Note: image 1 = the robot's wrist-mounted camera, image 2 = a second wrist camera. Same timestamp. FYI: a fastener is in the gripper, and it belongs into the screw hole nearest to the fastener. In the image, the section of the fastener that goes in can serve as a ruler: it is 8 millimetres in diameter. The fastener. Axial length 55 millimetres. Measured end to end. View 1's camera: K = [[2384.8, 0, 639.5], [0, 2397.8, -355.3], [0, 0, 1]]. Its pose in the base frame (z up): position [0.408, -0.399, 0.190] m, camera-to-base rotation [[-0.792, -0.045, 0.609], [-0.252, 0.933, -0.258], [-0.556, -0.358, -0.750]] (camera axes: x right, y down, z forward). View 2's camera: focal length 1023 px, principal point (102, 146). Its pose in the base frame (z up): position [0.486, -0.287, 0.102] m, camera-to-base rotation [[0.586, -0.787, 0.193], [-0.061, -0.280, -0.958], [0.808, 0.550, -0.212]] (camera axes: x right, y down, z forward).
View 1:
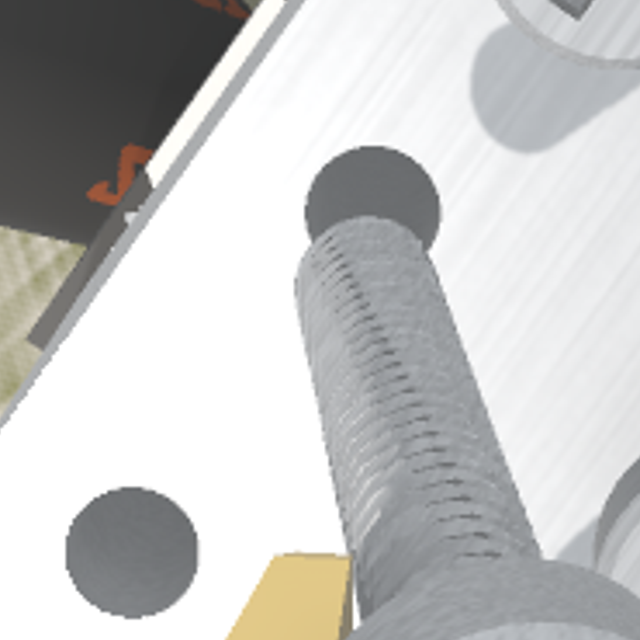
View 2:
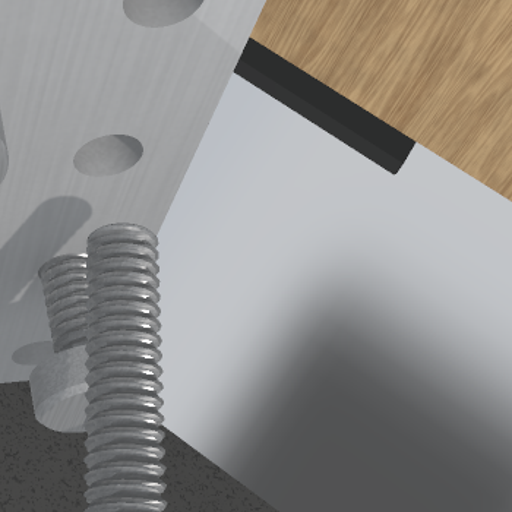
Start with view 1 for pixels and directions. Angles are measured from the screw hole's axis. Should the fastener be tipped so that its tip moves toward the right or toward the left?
Its tip should move toward the right.

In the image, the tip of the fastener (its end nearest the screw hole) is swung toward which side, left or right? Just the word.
left

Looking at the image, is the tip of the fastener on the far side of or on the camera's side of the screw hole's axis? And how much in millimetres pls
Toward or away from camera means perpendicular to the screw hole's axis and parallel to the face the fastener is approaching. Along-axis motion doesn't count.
Far side, 0.3 mm

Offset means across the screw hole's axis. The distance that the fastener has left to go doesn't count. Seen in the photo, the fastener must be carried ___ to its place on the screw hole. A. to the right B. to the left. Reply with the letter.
B

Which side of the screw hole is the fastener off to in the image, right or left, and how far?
Right, 0.7 mm

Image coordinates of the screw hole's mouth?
(372, 213)

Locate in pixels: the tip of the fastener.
(364, 281)

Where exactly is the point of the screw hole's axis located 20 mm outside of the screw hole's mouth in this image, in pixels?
(337, 327)

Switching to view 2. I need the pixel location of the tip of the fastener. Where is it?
(122, 238)

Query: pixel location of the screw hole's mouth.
(108, 156)

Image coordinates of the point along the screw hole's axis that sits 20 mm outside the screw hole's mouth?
(145, 309)

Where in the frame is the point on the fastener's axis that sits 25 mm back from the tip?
(125, 469)

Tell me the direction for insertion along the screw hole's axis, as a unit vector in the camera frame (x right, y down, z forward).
[-0.19, -0.80, 0.57]

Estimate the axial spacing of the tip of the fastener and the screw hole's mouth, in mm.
11.3 mm

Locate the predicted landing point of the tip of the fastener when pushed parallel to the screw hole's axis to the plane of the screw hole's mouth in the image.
(102, 156)

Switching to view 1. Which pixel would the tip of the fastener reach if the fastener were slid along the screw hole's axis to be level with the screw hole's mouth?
(382, 220)
